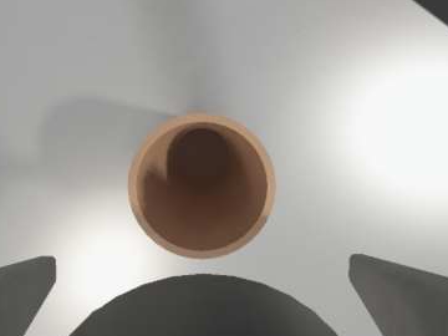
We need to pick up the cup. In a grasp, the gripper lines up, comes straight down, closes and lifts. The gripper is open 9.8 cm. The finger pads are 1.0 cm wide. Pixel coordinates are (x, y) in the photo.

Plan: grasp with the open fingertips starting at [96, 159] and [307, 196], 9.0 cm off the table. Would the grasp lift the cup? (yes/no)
yes
